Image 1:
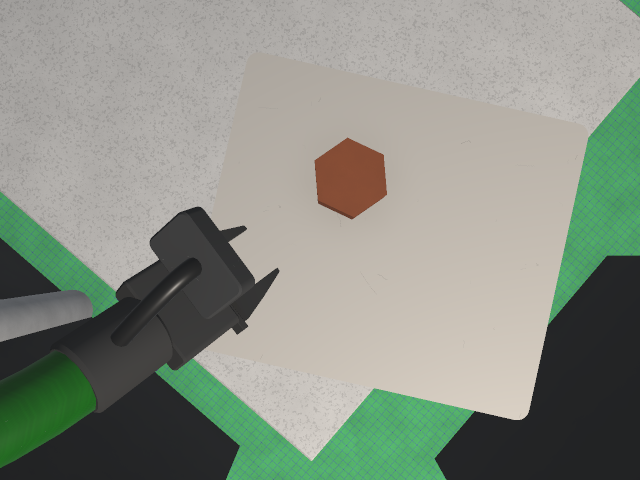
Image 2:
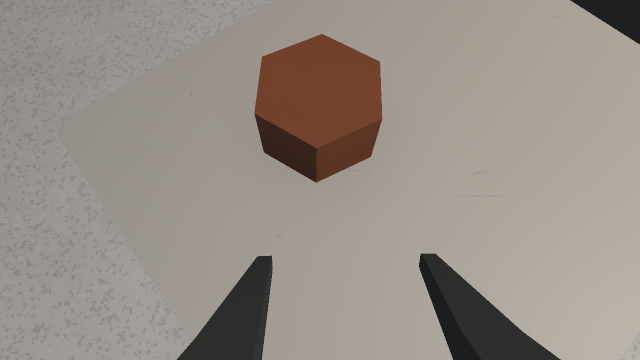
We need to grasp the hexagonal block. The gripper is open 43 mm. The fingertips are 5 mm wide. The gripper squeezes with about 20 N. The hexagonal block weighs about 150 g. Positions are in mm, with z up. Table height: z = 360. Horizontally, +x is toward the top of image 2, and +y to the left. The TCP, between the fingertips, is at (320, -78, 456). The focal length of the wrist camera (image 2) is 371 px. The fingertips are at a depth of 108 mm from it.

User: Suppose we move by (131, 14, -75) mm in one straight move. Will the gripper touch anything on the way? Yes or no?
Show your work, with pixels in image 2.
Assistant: Path of the gripper's tip: (346, 260) to (308, 76)
Height above the table: 96 mm to 21 mm
After 107 mm, a finger hits the hexagonal block at (360, 110).
Answer: Yes

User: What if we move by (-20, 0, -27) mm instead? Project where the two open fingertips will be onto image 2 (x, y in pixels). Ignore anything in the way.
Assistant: (277, 339) and (405, 336)

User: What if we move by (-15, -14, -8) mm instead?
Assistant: (321, 319) and (467, 317)

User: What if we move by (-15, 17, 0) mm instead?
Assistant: (207, 317) and (365, 314)

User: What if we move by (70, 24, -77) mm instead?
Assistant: (249, 166) and (326, 166)

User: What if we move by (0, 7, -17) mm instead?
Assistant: (256, 274) and (385, 271)

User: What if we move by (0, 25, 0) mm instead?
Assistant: (186, 261) and (334, 259)

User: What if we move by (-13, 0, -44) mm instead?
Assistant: (281, 320) and (393, 318)

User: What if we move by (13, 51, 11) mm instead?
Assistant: (83, 205) and (240, 203)
